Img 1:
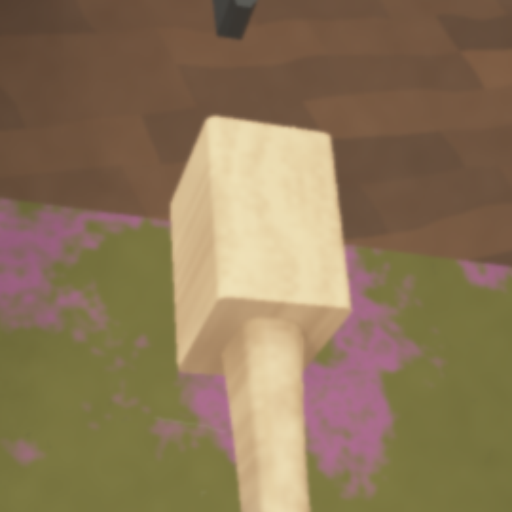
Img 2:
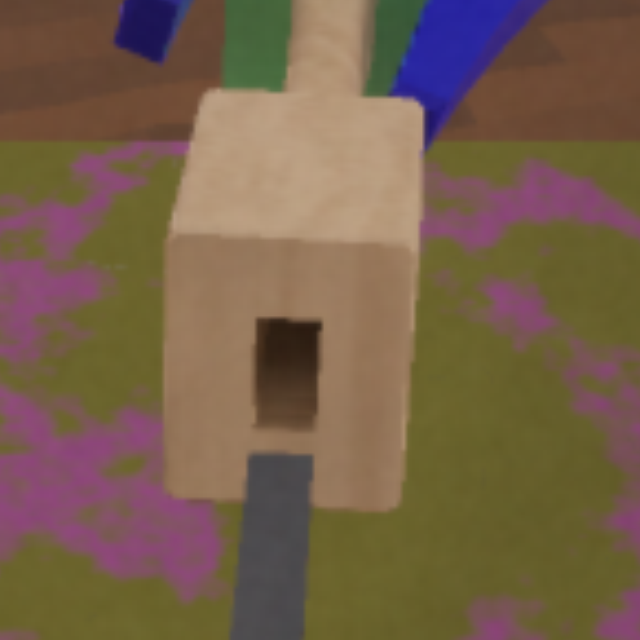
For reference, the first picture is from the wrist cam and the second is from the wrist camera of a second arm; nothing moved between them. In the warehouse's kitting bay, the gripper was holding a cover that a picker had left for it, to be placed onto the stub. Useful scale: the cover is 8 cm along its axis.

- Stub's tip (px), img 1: (237, 22)
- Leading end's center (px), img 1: (247, 171)
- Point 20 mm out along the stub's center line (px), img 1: (254, 147)
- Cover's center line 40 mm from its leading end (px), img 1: (272, 478)
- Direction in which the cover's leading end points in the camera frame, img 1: [-0.08, -0.92, 0.39]
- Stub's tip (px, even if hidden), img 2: (279, 501)
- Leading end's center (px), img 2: (286, 375)
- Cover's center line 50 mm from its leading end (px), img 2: (324, 87)
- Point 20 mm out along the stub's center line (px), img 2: (293, 323)
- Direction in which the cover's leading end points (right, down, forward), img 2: [-0.11, 0.50, -0.86]
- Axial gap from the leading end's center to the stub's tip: 20.5 mm
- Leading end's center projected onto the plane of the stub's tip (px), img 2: (270, 562)
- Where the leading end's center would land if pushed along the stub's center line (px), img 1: (231, 45)
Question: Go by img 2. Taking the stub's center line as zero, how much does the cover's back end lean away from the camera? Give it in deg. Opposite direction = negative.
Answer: 2.5
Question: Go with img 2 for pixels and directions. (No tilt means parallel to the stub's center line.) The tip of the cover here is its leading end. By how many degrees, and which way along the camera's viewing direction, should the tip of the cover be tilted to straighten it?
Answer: 2.5° away from the camera
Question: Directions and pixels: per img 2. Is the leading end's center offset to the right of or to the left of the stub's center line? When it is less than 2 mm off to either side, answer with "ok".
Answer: ok
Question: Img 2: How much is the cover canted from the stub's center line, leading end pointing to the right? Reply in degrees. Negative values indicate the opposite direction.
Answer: -1.3
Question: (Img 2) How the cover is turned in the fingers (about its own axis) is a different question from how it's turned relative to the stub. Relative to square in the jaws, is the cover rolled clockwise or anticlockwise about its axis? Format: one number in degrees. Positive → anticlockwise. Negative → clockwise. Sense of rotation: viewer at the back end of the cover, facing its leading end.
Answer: -19.0
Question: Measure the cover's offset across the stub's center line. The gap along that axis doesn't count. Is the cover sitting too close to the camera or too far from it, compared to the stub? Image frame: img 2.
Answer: Too far
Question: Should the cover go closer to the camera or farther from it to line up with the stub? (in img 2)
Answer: Closer
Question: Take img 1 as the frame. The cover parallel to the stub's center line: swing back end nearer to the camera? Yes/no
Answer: Yes
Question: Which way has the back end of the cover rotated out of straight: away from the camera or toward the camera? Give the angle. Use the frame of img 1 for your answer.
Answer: Away from the camera, 1.9°
